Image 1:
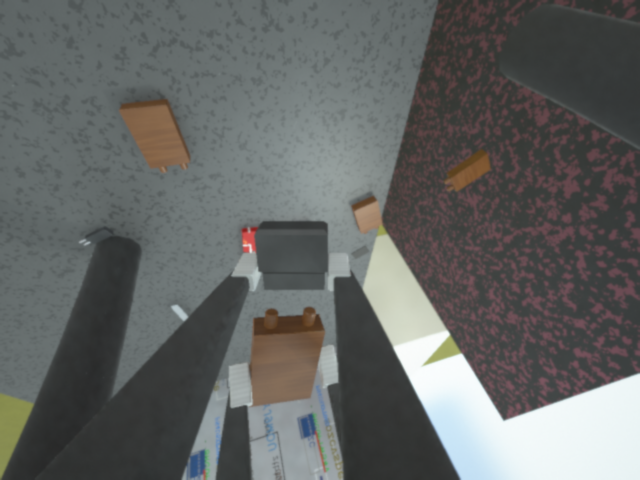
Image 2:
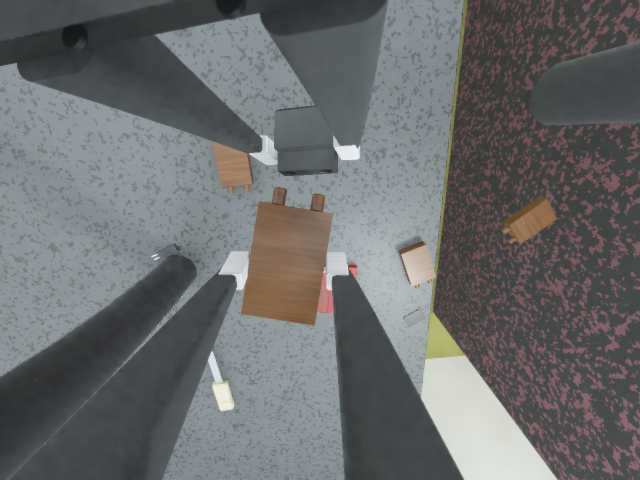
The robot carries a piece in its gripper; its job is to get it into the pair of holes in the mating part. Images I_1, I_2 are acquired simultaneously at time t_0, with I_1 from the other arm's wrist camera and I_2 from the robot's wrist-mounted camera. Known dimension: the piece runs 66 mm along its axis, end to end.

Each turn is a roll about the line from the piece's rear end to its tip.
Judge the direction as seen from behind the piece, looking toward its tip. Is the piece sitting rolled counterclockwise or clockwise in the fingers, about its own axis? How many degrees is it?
0°
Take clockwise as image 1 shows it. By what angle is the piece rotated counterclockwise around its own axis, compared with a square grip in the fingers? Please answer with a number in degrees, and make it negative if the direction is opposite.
0
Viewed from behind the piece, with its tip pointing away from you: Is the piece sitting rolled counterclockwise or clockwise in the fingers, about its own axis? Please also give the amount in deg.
0°
